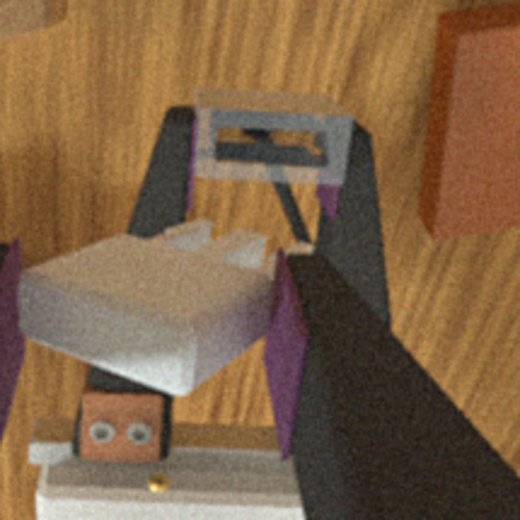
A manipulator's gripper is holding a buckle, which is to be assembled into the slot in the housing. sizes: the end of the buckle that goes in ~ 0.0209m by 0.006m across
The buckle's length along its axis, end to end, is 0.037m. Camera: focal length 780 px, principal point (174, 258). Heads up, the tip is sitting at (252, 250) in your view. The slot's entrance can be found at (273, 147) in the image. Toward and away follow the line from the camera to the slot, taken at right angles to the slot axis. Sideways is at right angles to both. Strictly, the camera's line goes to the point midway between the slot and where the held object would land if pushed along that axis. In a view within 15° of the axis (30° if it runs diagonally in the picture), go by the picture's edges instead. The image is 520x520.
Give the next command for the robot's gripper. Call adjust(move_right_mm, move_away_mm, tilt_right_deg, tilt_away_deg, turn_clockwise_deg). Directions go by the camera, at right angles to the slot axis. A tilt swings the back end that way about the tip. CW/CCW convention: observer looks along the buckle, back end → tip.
adjust(9.7, -3.7, 29, 19, 1)
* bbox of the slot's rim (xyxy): [213, 126, 333, 168]
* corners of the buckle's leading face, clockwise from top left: (199, 217), (313, 244), (308, 284), (197, 254)
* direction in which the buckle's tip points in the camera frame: [0.55, -0.25, 0.80]
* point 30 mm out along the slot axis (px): (300, 196)
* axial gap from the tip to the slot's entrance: 33.3 mm
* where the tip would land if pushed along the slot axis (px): (232, 185)
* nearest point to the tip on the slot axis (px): (304, 203)
